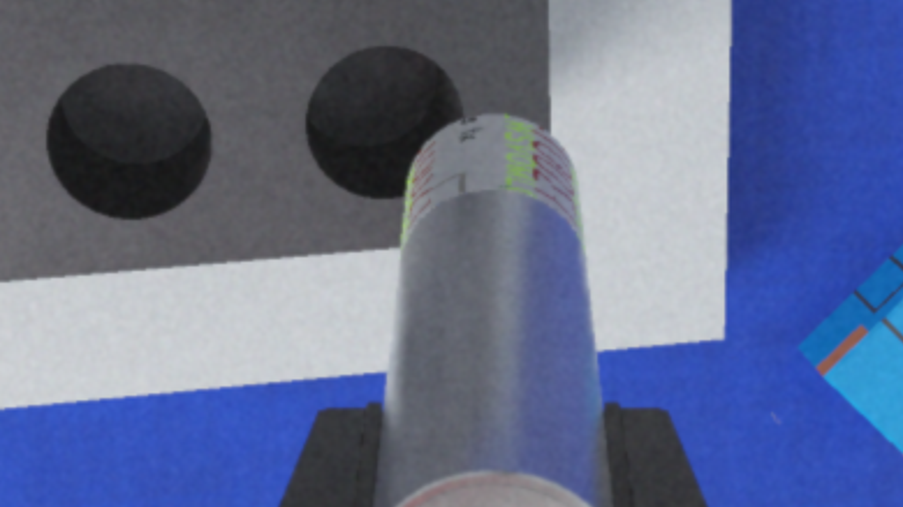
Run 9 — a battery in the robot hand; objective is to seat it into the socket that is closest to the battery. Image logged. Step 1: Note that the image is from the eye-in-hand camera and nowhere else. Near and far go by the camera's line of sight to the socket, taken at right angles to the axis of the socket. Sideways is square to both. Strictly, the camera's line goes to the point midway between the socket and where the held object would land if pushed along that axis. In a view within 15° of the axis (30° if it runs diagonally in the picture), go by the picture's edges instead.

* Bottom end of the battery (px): (493, 192)
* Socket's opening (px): (385, 123)
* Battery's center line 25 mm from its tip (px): (493, 307)
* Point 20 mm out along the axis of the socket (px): (405, 173)
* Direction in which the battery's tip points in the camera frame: [0.00, -0.46, 0.89]
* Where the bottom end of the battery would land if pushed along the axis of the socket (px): (459, 132)
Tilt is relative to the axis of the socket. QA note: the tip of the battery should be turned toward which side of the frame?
Left
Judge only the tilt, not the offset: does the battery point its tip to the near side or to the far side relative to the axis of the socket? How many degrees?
3° to the near side
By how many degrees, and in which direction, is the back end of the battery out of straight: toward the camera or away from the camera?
3°, away from the camera
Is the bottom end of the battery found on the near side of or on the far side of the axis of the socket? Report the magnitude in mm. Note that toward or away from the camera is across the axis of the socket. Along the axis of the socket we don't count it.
5.0 mm to the far side
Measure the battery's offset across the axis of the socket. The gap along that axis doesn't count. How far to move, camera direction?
5.0 mm toward the camera.
